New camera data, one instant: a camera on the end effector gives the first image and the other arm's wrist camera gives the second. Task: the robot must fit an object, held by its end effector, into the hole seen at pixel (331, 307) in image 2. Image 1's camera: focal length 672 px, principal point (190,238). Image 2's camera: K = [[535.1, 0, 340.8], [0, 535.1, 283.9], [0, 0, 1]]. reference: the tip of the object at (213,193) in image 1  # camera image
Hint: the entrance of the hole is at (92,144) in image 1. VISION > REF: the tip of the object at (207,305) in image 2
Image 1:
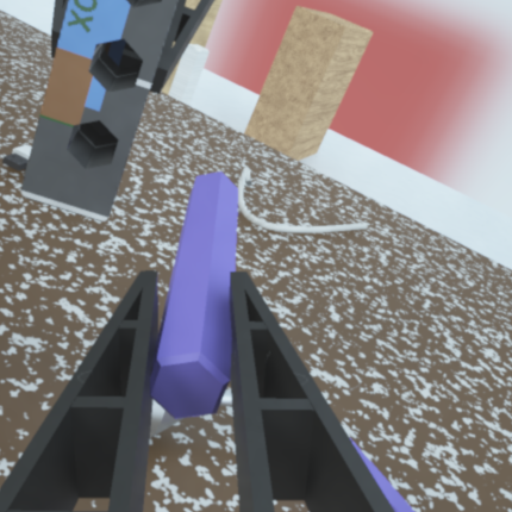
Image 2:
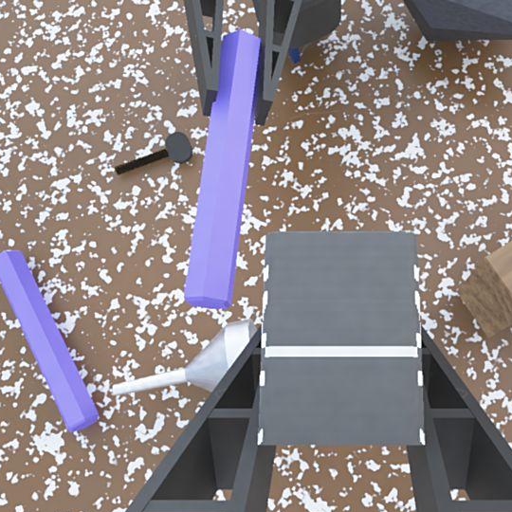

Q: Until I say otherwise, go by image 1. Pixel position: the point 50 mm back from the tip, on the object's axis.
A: (203,270)

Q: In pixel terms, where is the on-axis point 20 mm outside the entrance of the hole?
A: (81,167)

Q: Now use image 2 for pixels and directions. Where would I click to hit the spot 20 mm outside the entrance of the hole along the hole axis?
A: (332,244)

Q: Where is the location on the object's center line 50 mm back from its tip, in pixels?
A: (227,156)

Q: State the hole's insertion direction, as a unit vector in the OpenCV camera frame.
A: [0.00, 0.97, -0.24]

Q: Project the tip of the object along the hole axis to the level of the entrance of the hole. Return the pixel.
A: (207,309)

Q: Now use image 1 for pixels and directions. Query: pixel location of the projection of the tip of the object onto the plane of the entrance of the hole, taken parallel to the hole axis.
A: (213,191)

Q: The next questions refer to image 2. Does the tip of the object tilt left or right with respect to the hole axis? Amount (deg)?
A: Left, 4°

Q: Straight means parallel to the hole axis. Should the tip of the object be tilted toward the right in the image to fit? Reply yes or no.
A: yes

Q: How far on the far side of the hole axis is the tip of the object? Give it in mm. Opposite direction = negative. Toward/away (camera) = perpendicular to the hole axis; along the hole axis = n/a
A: 7.1

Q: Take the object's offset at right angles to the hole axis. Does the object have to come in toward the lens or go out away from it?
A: in

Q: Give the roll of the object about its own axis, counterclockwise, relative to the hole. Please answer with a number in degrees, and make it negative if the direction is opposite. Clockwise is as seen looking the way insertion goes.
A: 2

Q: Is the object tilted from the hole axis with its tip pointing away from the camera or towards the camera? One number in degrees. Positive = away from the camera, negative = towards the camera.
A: 0
